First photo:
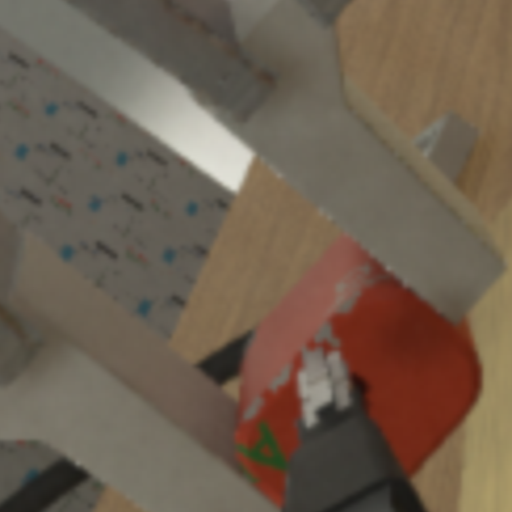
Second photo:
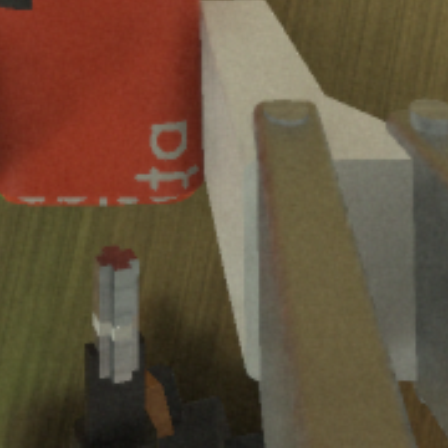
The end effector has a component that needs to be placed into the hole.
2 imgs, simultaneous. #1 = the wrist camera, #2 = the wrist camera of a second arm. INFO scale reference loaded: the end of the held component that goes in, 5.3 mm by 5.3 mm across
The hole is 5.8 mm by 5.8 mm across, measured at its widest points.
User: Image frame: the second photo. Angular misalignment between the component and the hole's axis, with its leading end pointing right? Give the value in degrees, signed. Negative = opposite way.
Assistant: 1

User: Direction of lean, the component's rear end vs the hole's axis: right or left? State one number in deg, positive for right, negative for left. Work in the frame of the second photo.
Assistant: -1

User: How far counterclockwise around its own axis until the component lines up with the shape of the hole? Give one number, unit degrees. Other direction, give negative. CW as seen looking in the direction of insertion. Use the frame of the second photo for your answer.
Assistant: 20

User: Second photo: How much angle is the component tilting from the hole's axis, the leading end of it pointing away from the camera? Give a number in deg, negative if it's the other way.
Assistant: -6

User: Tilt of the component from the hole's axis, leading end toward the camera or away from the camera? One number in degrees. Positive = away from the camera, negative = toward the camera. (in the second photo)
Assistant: -6

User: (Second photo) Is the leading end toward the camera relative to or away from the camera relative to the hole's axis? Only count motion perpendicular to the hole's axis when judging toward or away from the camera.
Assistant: toward
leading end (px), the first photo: x=322, y=369
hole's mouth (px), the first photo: x=347, y=397
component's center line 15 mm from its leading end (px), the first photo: x=335, y=431
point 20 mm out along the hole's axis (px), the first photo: x=353, y=467
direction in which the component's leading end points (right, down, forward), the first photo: [-0.10, -0.13, 0.99]
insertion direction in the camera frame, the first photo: [-0.03, -0.05, 1.00]
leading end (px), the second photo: x=116, y=257
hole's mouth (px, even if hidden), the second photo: x=98, y=183
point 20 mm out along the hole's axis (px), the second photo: x=100, y=347
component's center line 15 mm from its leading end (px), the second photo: x=115, y=378
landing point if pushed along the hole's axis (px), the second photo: x=115, y=204
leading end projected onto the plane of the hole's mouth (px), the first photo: x=321, y=350

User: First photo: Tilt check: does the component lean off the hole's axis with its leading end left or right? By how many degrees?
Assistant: left, 4°
